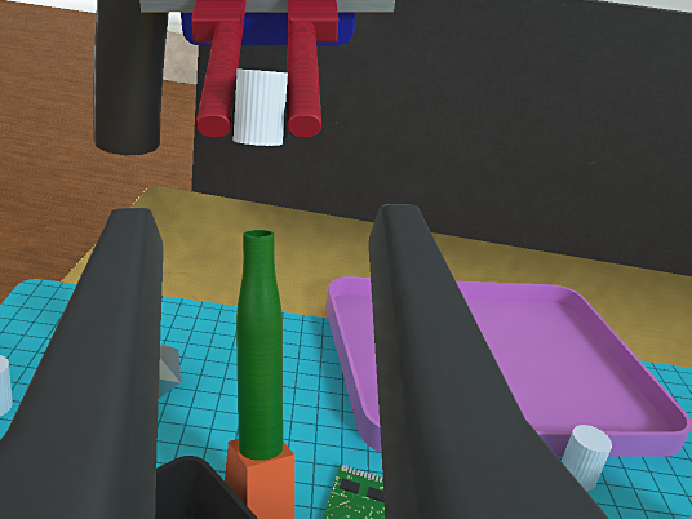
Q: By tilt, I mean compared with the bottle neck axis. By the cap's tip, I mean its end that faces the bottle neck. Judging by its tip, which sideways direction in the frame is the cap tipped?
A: Left
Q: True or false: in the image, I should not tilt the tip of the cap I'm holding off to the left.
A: True
